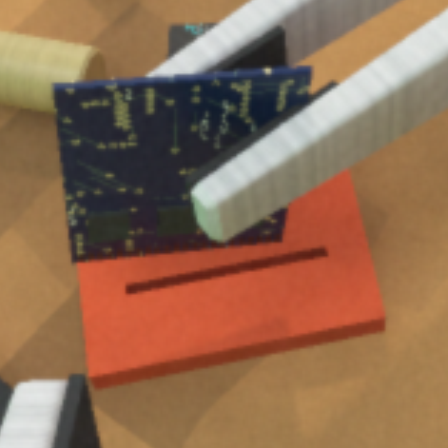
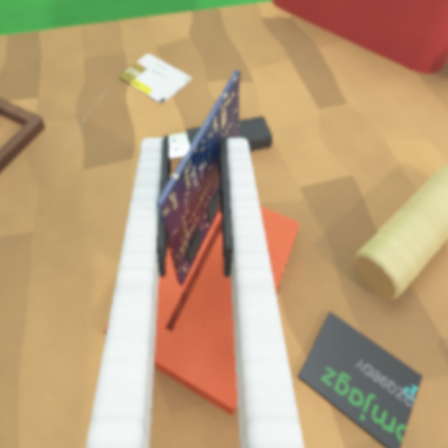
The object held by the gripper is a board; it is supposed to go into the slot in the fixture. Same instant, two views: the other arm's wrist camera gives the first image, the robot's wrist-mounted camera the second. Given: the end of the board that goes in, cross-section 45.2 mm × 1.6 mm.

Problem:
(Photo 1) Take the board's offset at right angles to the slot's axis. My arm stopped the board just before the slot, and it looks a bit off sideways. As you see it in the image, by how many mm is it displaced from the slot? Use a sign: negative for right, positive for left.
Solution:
+9 mm
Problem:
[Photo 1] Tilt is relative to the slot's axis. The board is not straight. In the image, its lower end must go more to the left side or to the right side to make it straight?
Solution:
right
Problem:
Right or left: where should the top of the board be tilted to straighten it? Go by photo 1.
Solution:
left
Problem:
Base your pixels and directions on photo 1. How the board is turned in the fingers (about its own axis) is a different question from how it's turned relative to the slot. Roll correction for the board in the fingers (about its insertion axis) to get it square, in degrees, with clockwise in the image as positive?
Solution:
-28°
